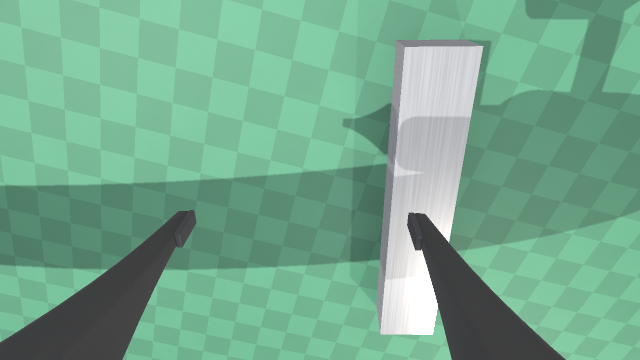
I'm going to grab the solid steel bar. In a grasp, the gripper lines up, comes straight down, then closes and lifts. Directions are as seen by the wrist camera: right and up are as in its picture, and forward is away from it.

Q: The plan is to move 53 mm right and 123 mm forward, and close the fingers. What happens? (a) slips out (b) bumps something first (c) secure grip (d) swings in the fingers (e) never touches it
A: b

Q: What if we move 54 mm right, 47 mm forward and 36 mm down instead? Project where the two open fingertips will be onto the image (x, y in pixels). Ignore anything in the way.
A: (340, 282) and (497, 284)

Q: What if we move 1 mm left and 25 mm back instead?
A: (164, 224) and (424, 227)

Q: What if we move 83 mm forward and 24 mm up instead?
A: (243, 159) and (373, 160)

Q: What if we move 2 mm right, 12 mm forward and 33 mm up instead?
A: (212, 126) and (406, 126)
